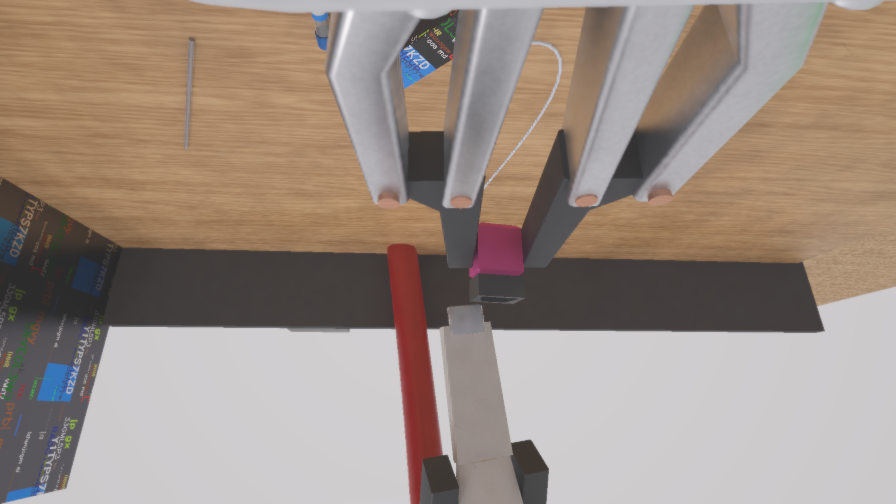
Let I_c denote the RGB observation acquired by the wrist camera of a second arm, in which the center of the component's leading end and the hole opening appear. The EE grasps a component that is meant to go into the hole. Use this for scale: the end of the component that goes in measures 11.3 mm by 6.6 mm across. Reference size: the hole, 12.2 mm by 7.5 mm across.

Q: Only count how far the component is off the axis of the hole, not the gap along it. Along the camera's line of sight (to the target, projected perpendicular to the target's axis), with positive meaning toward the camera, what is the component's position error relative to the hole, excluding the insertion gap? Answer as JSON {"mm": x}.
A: {"mm": -3.4}

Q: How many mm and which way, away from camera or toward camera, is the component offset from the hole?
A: 3.4 mm away from the camera.

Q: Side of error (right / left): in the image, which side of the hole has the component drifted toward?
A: Left

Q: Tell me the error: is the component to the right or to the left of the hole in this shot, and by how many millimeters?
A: To the left, 10.9 millimeters

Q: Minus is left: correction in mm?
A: 10.9 mm

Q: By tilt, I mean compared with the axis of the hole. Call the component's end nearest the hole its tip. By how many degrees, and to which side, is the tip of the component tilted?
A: 8° to the left

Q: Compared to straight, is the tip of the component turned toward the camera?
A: Yes

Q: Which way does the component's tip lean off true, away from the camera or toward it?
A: Toward

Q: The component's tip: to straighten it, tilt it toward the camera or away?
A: Away, by 3°.
